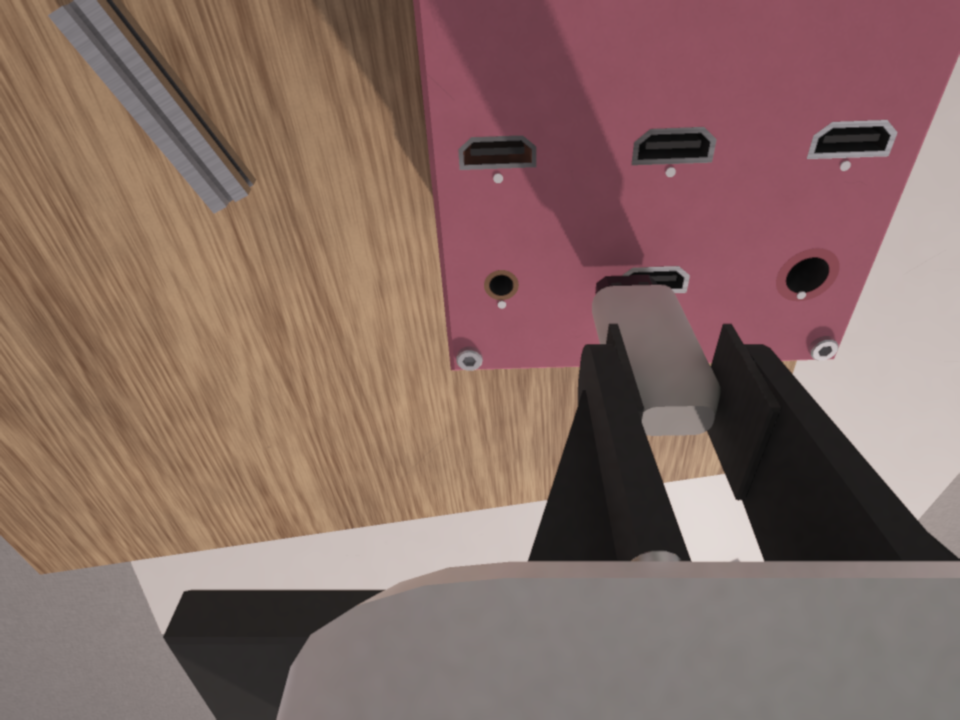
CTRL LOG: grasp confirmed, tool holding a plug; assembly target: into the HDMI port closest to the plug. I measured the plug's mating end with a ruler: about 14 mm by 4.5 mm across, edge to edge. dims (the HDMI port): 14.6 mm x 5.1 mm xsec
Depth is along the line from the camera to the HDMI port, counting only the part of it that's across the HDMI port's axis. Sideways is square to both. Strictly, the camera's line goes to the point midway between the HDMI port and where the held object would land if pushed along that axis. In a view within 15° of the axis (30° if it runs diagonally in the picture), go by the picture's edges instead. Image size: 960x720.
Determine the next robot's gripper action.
Shift the plug 6.2 mm right and 4.1 mm away from the camera. Then slide it straight in.
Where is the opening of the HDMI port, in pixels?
(653, 280)
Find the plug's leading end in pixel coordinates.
(625, 283)
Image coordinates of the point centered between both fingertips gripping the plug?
(659, 368)
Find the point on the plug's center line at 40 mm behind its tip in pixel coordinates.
(665, 393)
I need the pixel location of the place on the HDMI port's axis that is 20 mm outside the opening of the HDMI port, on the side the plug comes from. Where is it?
(673, 328)
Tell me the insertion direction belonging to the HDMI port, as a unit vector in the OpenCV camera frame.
[0.00, -0.62, 0.79]
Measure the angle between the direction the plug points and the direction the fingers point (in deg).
0 degrees
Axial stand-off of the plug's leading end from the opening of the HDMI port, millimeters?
2.8 mm
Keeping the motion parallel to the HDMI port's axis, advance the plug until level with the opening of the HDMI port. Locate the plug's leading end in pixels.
(623, 277)
